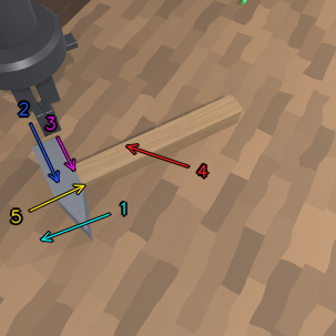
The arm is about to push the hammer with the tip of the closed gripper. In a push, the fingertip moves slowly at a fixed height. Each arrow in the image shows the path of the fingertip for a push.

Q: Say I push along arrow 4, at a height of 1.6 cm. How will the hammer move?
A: It slides, and turns counterclockwise by about 25° (seen from above).
